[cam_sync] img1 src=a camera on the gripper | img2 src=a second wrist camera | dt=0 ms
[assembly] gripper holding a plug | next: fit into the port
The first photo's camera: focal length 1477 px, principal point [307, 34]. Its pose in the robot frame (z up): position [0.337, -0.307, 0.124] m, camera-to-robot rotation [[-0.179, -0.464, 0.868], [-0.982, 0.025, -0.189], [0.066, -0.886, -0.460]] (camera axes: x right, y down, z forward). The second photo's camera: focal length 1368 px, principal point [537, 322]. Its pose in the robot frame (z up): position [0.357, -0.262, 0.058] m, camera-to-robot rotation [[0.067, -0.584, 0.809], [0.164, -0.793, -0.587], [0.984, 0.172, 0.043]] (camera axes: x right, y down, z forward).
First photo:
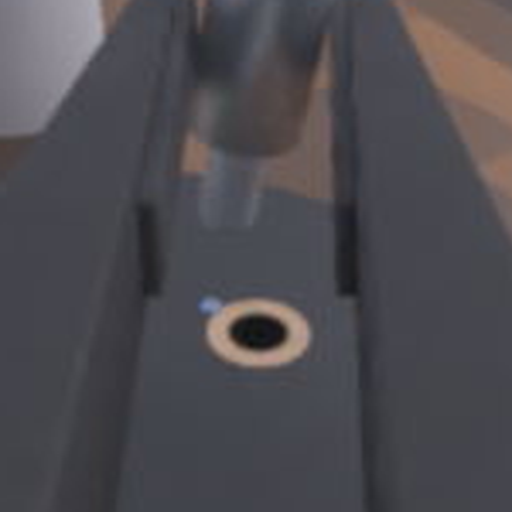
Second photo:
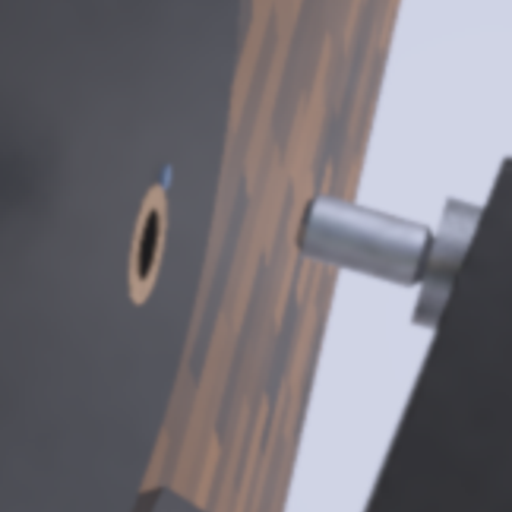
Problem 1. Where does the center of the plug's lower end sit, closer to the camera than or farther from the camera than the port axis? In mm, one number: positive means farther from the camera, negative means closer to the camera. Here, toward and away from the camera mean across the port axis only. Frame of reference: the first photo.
1.2
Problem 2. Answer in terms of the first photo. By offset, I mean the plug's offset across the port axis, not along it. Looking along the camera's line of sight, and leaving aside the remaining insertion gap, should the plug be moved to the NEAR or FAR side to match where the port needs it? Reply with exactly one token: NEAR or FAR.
NEAR
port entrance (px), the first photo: [258, 332]
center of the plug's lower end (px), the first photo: [224, 220]
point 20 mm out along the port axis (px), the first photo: [269, 162]
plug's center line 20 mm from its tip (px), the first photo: [260, 40]
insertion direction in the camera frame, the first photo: [-0.07, 0.89, 0.46]
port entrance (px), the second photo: [148, 244]
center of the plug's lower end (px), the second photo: [301, 222]
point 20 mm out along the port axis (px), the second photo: [384, 285]
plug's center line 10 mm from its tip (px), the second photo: [417, 256]
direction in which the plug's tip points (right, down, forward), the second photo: [-0.95, -0.28, -0.09]
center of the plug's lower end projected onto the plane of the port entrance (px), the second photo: [154, 196]
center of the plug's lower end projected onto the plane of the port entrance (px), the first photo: [219, 323]
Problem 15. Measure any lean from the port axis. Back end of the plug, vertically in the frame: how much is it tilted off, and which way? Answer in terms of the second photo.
7°, down
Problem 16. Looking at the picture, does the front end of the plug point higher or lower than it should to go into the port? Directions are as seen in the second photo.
higher
